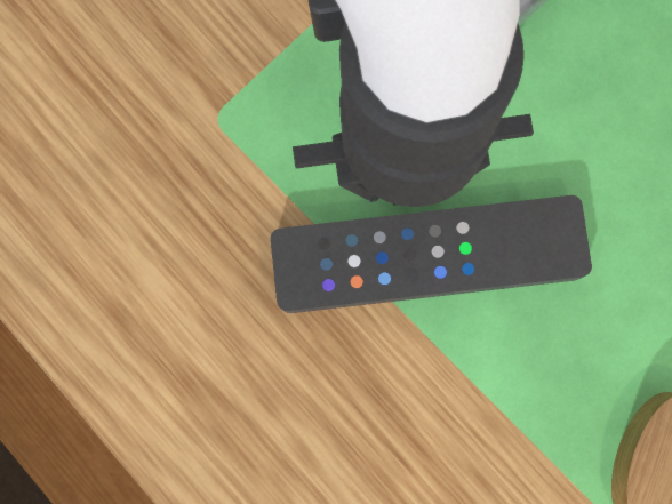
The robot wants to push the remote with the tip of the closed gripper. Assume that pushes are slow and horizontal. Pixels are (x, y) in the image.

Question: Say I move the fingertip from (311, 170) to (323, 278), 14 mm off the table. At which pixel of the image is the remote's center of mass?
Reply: (429, 254)

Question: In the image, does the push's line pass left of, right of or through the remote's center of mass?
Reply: Left of it

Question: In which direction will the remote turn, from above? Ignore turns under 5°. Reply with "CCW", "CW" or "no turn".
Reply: CCW
